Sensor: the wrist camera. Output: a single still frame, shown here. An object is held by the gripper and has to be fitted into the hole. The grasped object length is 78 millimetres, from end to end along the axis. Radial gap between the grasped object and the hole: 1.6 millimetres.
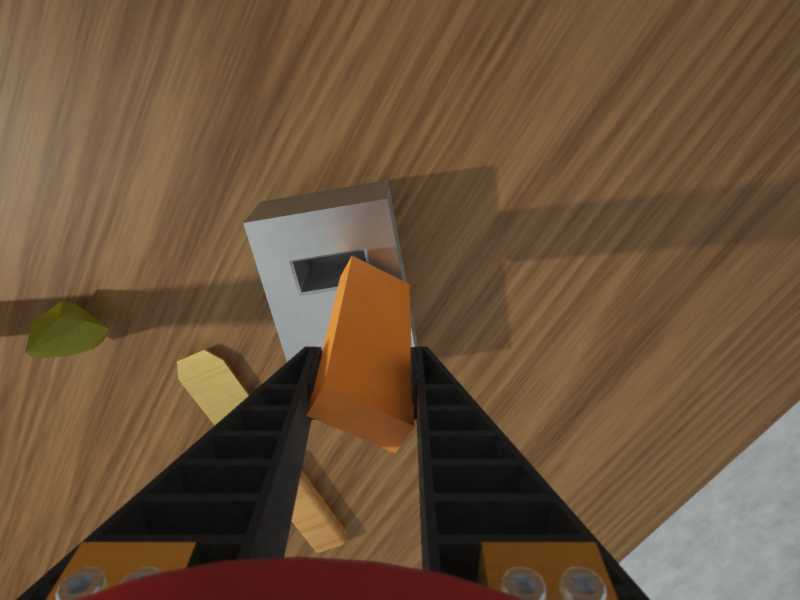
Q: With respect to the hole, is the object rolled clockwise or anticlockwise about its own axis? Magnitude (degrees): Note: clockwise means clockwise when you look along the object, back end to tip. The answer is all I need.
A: clockwise, 39°
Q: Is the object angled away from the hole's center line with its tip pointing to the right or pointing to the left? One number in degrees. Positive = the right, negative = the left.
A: 1
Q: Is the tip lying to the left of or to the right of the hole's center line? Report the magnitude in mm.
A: right, 16.0 mm
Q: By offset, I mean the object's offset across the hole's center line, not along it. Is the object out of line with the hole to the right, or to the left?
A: right
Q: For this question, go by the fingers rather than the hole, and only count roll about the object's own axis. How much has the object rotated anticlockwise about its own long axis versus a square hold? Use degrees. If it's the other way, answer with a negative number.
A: -29
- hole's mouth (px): (331, 272)
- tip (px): (375, 280)
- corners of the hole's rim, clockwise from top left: (292, 263), (363, 251), (370, 282), (300, 293)
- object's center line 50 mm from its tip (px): (367, 354)
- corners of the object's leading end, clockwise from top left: (352, 255), (409, 284), (396, 304), (340, 276)
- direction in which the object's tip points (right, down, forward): [0.00, -0.45, 0.89]
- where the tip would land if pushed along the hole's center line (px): (375, 275)
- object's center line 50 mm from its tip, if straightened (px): (369, 354)
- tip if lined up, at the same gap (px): (330, 277)
